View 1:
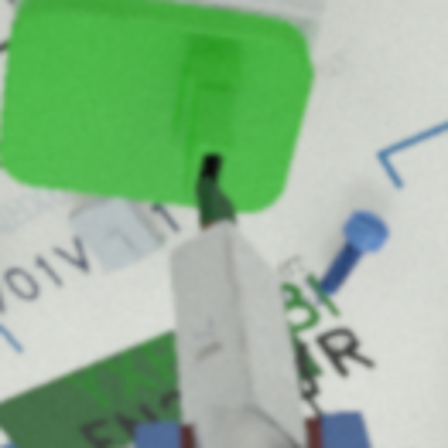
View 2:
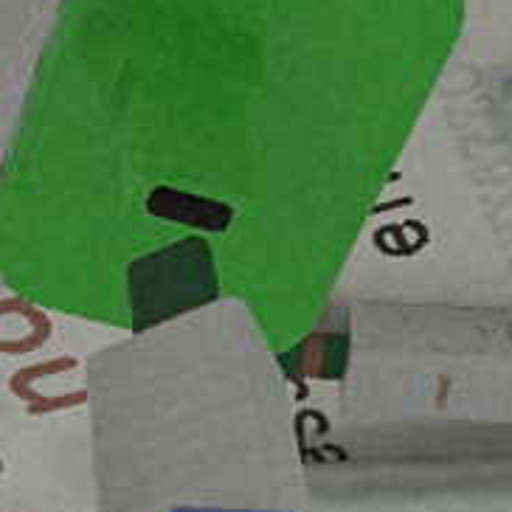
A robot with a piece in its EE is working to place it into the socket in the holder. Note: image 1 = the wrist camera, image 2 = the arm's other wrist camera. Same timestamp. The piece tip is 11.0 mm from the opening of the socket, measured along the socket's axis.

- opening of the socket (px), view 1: [209, 174]
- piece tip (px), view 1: [214, 195]
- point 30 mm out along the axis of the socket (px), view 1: [212, 274]
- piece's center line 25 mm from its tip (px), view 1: [227, 288]
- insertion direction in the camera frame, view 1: [-0.05, -0.67, 0.74]
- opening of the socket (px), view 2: [189, 209]
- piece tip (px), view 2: [169, 260]
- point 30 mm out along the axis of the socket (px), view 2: [201, 384]
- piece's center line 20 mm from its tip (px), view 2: [185, 373]
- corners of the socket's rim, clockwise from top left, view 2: [154, 182], [237, 206], [224, 235], [141, 212]
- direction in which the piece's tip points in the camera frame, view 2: [-0.10, -0.63, 0.77]
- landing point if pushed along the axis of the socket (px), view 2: [165, 200]
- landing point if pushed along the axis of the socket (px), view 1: [213, 161]

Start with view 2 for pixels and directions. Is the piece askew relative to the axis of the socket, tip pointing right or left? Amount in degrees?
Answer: 2.8° left

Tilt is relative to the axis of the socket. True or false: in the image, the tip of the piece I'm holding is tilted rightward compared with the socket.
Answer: False

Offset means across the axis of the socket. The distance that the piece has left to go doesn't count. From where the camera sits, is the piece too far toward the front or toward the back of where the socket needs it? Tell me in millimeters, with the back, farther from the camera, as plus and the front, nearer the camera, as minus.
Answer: -1 mm

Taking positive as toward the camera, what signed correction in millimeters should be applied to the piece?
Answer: -1 mm

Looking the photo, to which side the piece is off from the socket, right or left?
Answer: Left

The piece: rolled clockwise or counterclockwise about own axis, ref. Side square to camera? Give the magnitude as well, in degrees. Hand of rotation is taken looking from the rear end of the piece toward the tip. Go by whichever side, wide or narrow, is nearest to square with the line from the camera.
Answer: 17.9° counterclockwise

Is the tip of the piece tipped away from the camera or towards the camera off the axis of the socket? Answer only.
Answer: away

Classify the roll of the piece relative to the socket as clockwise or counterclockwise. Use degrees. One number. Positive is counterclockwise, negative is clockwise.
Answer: 44.3

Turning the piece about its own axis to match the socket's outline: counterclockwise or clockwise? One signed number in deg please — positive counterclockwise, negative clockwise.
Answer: -44.3

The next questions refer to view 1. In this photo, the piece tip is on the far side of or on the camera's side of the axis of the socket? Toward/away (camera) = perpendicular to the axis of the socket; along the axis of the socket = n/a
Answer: camera's side
